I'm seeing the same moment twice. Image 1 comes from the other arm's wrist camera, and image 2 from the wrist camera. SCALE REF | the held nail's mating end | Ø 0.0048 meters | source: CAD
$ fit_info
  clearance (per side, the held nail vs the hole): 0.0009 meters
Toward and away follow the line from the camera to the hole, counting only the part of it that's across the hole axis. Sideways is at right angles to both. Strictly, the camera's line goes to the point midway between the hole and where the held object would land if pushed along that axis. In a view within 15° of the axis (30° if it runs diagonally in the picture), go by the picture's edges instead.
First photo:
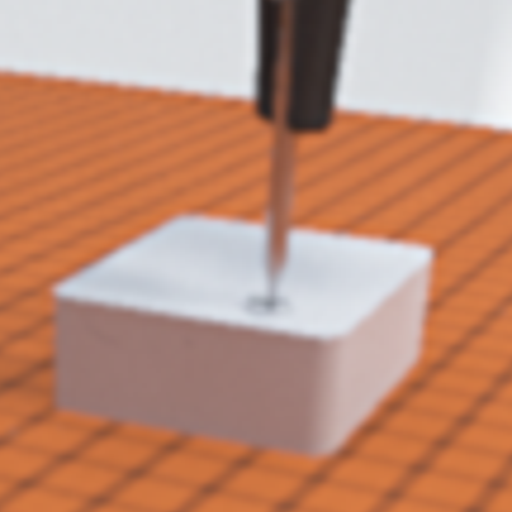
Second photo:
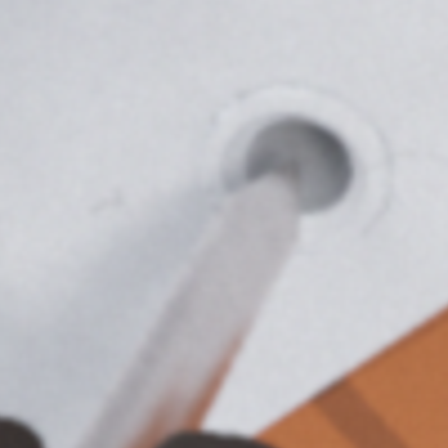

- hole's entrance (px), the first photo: [268, 300]
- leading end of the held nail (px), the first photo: [272, 299]
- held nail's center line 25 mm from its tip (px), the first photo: [283, 162]
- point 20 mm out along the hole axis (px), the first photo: [277, 192]
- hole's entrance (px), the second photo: [293, 176]
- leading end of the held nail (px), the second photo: [293, 164]
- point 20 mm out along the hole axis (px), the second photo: [185, 369]
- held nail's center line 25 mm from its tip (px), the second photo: [150, 418]
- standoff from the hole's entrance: 0.2 mm
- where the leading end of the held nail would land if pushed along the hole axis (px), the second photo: [293, 163]
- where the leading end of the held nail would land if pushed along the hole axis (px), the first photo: [272, 300]
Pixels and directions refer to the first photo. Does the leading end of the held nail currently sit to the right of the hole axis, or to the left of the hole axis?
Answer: right
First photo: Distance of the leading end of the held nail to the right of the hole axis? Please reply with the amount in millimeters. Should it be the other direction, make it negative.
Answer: 0.8
